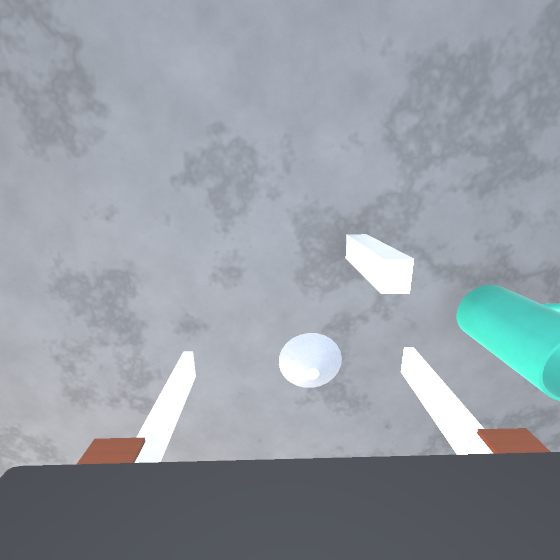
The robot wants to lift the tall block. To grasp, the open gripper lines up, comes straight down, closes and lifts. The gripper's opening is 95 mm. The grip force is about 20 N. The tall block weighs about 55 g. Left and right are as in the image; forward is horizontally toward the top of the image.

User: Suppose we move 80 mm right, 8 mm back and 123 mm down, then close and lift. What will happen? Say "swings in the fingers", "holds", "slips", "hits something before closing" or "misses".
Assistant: misses

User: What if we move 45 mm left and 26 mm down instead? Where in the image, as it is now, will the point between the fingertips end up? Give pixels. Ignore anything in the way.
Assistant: (212, 334)

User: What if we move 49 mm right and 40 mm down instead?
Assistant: (375, 321)
